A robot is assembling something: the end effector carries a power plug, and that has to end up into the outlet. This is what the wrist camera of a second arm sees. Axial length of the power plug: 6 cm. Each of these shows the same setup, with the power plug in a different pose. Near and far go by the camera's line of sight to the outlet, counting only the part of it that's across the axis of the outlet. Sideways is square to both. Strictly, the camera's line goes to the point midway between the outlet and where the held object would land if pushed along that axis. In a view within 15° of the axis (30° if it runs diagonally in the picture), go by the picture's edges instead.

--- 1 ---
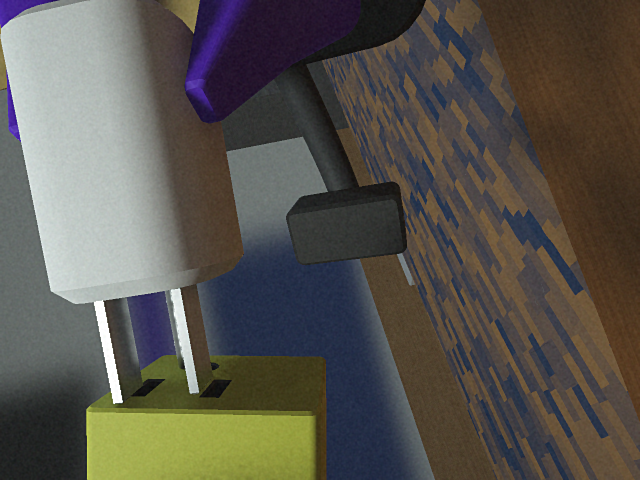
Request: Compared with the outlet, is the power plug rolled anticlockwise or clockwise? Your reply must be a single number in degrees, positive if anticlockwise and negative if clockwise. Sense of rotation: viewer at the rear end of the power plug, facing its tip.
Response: -2
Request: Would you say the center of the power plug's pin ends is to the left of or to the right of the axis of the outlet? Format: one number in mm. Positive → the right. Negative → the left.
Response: -2
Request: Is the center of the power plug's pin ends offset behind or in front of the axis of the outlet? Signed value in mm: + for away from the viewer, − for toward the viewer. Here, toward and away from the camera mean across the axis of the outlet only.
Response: -5
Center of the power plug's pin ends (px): (179, 378)

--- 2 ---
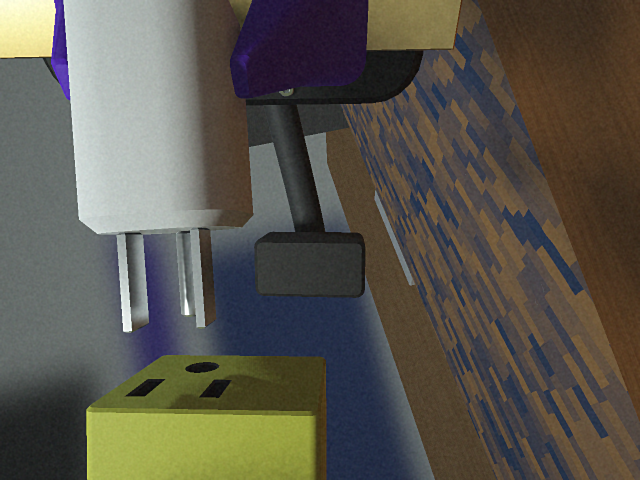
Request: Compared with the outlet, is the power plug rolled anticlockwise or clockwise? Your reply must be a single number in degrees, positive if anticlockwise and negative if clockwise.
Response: 1
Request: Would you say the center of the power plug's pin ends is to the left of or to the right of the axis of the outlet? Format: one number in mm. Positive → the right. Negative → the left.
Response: -2
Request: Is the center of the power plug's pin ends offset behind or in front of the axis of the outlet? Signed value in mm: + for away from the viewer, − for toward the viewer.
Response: 1
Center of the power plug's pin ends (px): (182, 321)

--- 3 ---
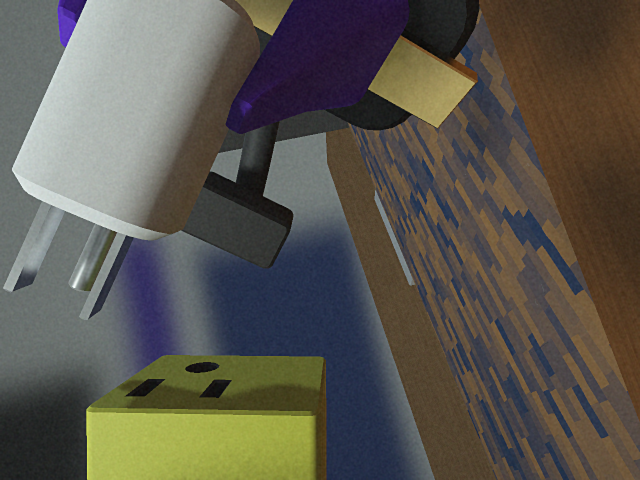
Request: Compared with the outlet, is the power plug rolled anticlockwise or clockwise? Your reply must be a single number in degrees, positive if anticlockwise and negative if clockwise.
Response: 13
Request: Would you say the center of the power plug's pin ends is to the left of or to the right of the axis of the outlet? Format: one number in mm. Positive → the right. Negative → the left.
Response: -21
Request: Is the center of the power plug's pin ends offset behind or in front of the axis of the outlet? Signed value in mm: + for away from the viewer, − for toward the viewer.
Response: 11
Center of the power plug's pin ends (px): (67, 294)

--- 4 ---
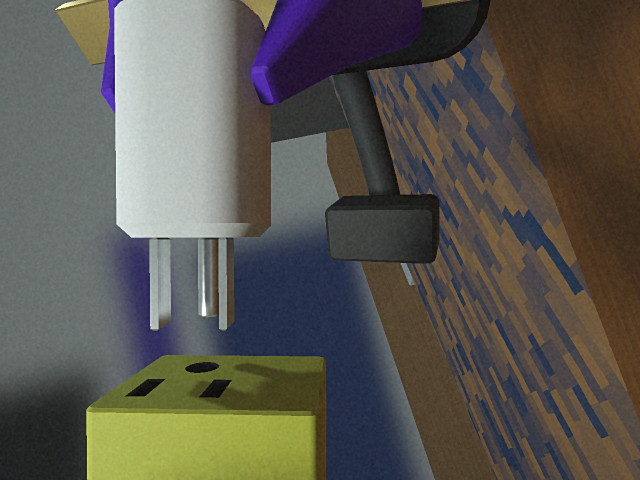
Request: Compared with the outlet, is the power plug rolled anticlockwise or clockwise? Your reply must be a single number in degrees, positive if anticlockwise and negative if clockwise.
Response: 3
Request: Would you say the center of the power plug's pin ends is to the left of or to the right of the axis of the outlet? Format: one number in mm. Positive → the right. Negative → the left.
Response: 2
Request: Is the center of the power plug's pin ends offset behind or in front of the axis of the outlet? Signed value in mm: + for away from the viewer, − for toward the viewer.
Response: 6
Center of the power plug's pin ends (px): (201, 321)

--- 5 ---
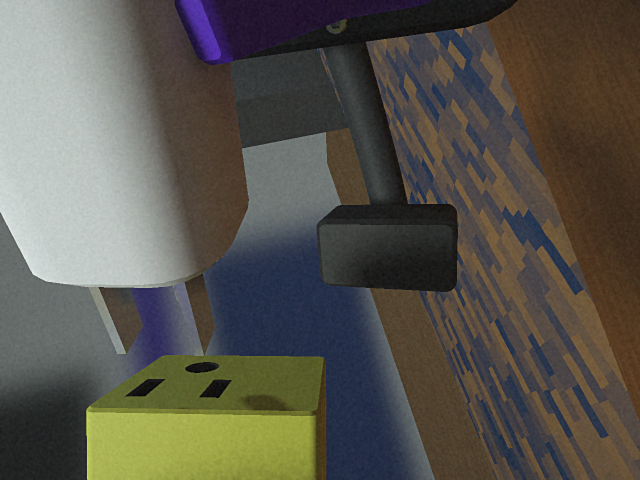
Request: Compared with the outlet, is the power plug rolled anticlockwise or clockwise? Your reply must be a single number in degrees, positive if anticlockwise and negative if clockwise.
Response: -1
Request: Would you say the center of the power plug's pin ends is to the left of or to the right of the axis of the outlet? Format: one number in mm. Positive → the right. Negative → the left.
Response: -2
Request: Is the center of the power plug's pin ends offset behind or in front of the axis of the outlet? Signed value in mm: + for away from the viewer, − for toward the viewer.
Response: -5
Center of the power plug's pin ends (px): (179, 319)

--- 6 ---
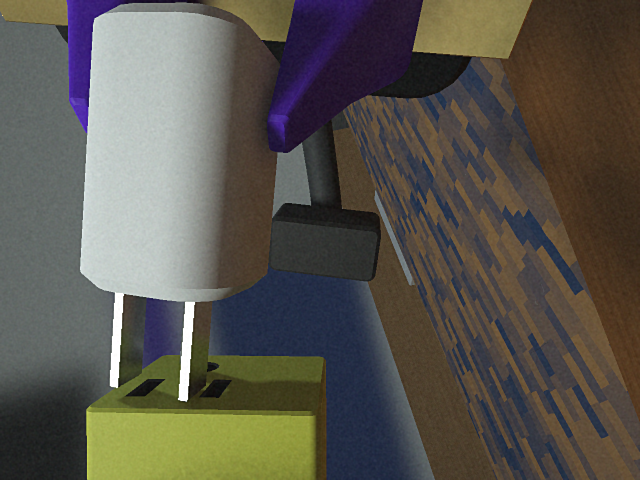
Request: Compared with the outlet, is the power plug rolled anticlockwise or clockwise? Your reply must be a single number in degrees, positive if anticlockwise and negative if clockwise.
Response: -9
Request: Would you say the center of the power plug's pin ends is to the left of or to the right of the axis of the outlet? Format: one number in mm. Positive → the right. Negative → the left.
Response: -3
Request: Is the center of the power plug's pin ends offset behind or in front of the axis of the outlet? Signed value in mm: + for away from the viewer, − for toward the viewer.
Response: -2
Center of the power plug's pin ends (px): (175, 376)

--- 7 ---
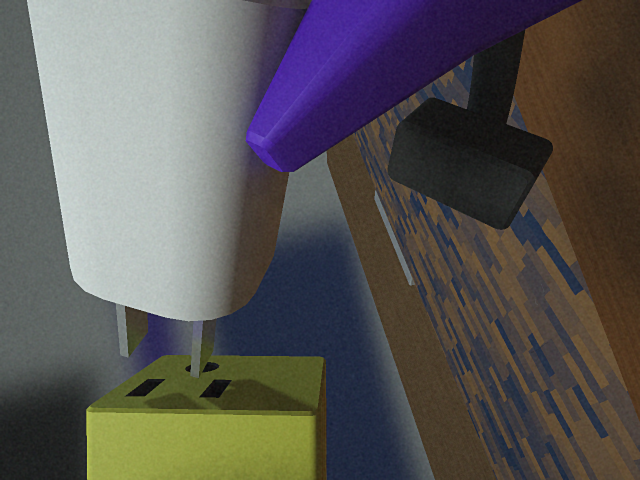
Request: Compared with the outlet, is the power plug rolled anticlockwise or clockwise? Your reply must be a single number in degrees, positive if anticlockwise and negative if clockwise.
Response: -4
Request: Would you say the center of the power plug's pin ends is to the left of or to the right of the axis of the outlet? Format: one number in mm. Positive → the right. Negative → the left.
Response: -2
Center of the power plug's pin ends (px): (181, 334)

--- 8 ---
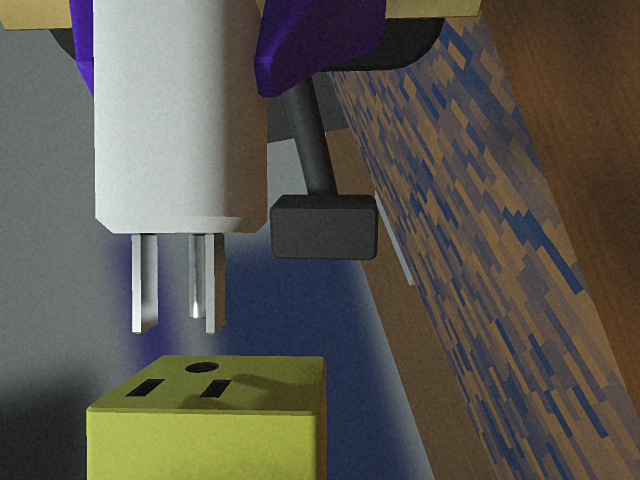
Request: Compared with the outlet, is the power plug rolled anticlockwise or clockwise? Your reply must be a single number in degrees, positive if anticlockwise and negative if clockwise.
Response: 0
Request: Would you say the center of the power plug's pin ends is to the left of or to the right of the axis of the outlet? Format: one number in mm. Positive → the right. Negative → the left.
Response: 0
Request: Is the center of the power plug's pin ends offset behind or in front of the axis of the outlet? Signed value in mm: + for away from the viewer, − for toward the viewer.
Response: 0
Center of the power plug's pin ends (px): (191, 323)
